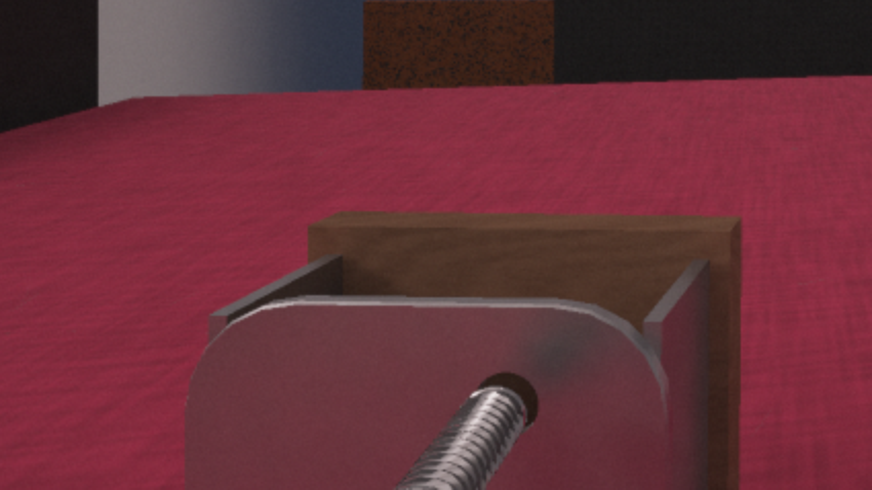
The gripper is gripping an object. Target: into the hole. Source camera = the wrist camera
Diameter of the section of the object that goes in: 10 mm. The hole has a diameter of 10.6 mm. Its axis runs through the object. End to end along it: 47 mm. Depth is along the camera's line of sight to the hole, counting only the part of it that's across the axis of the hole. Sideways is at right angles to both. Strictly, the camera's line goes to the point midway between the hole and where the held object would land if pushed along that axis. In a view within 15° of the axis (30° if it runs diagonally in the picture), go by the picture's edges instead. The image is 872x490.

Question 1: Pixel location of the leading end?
(493, 417)
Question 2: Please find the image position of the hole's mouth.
(505, 405)
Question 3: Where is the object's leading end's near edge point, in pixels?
(516, 392)
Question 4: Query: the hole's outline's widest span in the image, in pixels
66
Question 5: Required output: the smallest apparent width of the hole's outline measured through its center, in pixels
65
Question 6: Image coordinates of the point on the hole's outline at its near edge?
(528, 381)
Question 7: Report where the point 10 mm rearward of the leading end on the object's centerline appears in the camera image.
(462, 459)
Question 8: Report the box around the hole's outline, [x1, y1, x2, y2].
[473, 372, 538, 437]
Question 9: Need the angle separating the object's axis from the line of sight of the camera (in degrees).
34
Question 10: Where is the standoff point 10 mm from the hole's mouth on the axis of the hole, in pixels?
(467, 444)
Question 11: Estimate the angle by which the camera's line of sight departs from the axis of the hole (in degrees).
39
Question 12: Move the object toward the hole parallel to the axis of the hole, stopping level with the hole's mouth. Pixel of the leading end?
(518, 390)
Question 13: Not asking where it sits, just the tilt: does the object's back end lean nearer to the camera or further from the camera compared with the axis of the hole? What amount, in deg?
6° nearer
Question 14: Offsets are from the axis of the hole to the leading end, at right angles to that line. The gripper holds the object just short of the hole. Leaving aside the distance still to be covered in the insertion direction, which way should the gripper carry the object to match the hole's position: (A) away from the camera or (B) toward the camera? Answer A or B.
A
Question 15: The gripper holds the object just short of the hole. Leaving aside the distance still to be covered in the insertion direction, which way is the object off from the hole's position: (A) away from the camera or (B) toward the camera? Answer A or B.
B
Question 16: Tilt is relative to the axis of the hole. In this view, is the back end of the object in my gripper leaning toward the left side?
No
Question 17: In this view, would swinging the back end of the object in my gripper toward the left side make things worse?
No
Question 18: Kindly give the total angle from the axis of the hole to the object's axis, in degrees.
8
